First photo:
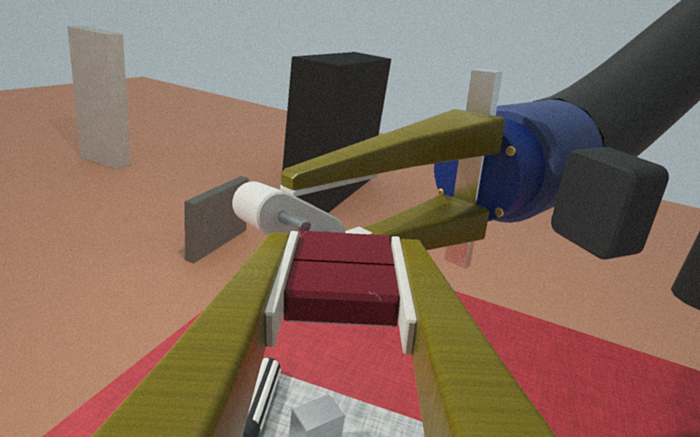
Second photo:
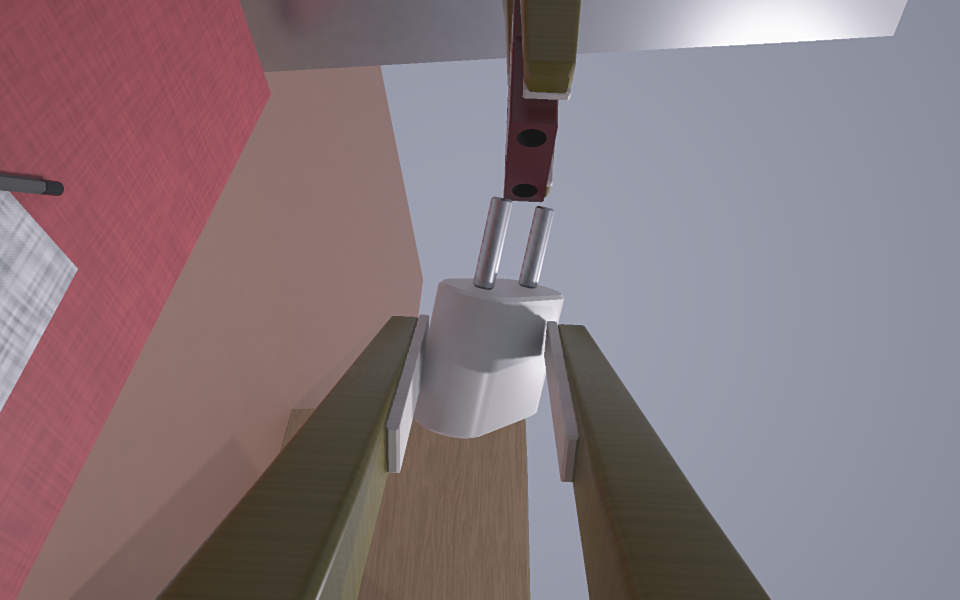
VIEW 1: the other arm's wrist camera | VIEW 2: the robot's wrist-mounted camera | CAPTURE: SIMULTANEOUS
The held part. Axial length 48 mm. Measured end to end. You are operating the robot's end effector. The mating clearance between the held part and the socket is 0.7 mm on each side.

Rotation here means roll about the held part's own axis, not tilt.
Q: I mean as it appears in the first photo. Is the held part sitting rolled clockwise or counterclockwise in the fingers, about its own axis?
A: Clockwise

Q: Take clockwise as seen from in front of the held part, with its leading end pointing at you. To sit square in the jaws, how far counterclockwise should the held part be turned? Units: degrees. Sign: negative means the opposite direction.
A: 32

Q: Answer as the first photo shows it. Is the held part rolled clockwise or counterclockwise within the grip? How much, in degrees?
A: 32° clockwise
